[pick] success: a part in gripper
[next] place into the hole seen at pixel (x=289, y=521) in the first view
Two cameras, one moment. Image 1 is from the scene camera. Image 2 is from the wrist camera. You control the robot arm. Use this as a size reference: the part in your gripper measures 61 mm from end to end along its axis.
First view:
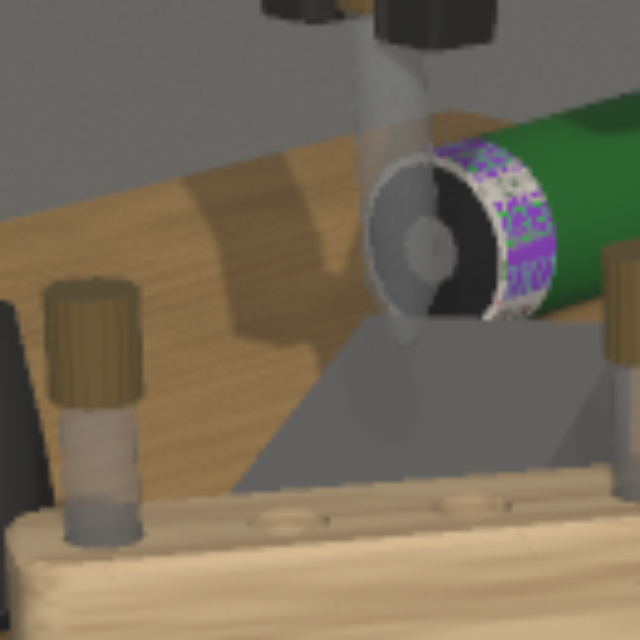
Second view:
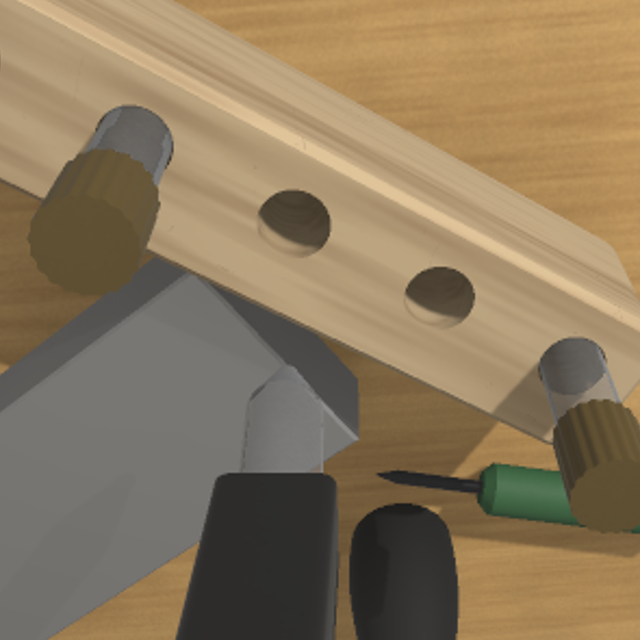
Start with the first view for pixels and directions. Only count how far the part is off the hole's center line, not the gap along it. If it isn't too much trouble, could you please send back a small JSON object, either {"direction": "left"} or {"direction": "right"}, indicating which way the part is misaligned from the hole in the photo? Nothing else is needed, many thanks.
{"direction": "right"}
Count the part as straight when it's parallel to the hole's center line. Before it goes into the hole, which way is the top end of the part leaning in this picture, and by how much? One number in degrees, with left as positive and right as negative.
2°
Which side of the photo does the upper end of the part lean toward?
The left.
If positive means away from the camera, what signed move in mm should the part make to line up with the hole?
-15.0 mm
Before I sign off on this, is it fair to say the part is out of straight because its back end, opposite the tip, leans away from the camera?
Yes
